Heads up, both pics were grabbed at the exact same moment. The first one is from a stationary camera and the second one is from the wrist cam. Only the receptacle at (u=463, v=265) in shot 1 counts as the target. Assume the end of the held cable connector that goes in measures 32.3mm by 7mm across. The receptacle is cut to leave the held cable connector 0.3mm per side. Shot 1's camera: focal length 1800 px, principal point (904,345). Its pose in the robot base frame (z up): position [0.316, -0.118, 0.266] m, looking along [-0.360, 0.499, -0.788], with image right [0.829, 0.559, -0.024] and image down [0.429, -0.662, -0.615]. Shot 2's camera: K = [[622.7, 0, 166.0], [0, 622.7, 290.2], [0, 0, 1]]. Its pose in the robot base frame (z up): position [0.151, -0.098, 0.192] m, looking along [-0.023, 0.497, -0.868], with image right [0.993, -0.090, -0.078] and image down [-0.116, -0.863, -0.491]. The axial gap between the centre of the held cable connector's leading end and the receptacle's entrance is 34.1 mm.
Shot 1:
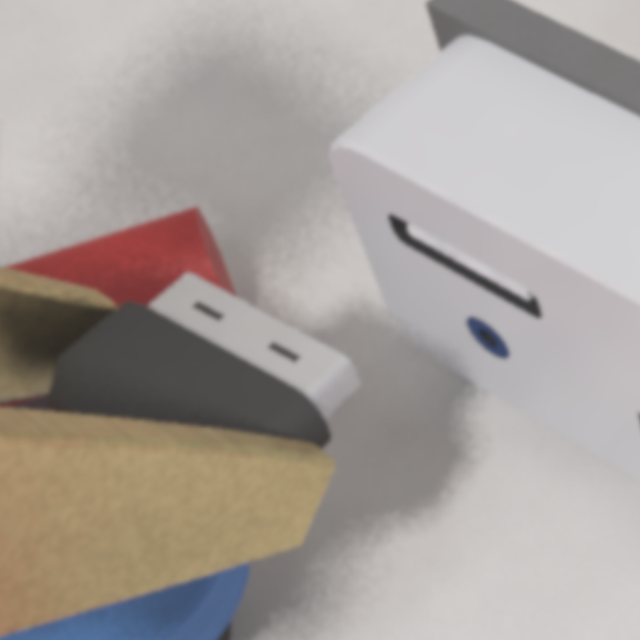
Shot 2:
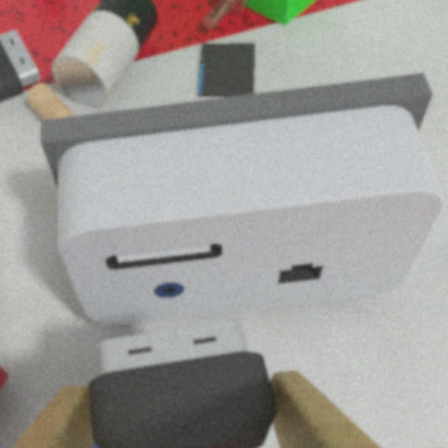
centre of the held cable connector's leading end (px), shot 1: (272,328)
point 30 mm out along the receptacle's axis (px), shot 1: (330,390)
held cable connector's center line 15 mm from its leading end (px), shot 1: (196,397)
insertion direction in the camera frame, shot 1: [0.56, -0.66, 0.50]
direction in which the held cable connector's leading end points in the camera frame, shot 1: [0.51, -0.65, 0.57]
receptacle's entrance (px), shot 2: (164,257)
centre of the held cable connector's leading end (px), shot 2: (170,336)
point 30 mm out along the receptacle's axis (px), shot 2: (174,355)
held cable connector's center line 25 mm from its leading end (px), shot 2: (188,443)
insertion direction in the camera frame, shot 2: [-0.09, -0.86, 0.50]
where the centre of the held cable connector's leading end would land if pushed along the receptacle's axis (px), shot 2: (157,215)
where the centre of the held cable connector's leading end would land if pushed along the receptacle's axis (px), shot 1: (436,182)
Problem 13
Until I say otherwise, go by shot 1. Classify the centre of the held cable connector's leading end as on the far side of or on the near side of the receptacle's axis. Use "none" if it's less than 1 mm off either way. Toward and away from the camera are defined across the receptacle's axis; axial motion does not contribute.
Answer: near side
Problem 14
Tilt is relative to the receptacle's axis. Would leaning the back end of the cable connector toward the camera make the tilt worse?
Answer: Yes
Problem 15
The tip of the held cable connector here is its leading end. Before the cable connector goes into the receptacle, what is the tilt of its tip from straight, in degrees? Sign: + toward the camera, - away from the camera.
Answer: -5°
